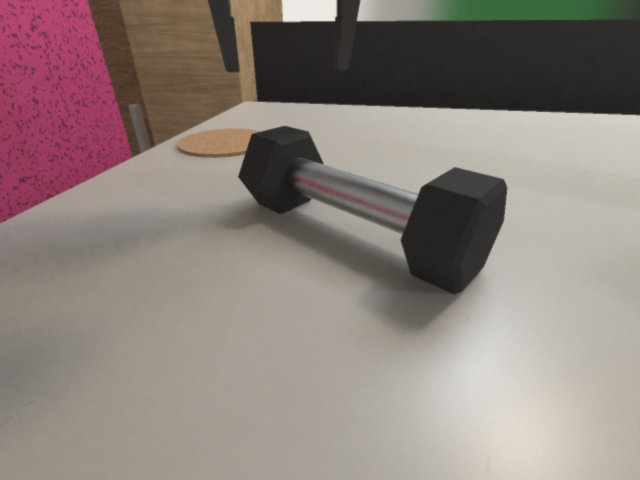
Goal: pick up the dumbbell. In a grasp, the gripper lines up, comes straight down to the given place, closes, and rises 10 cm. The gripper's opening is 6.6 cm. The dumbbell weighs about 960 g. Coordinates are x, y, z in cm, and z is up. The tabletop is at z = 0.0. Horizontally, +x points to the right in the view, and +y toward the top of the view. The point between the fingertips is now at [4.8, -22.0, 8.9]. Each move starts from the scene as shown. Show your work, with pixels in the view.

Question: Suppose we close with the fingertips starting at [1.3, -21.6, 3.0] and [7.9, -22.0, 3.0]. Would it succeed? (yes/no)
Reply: Open fingertips: [248, 152] and [331, 154]
Their height above the table: 3.0 cm
Way in: clear.
The fingers overlap it by 1.5 cm from their tips.
They meet a corner or a slope.
That's too steep for friction to hold.
Answer: no

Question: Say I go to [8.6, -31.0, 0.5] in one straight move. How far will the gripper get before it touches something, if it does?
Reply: Path of the gripper's tip: [288, 70] to [347, 242]
Height above the table: 8.9 cm to 0.5 cm
After 10.3 cm, a finger hits the dumbbell at [389, 196].
Answer: About 10.3 cm

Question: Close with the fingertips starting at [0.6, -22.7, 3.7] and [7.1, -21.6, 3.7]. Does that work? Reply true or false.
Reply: Open fingertips: [234, 148] and [320, 143]
Their height above the table: 3.7 cm
Way in: clear.
The fingers overlap it by 1.3 cm from their tips.
They meet a corner or a slope.
That's too steep for friction to hold.
Answer: false
